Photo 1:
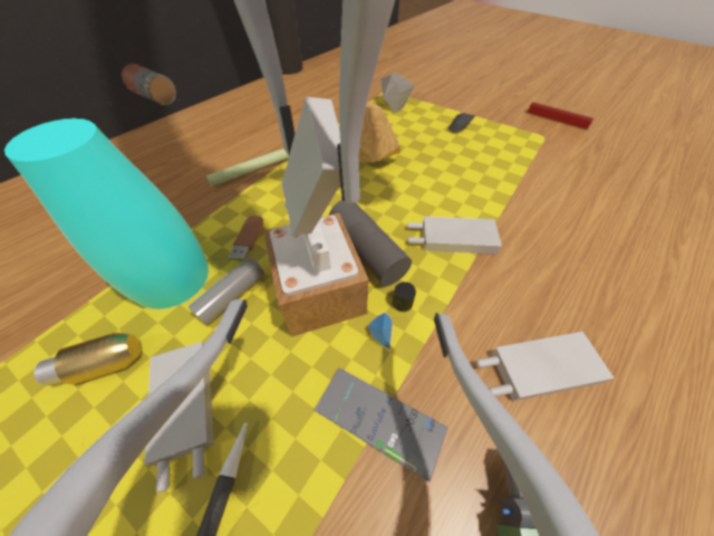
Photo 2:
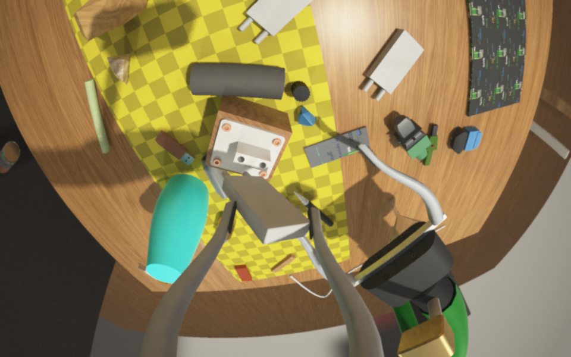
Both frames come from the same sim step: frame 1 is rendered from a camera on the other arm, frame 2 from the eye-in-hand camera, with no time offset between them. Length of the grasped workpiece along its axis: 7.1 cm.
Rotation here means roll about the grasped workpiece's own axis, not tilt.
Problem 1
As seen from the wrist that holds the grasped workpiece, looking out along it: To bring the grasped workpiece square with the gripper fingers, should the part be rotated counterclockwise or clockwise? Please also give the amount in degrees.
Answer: counterclockwise, 14°
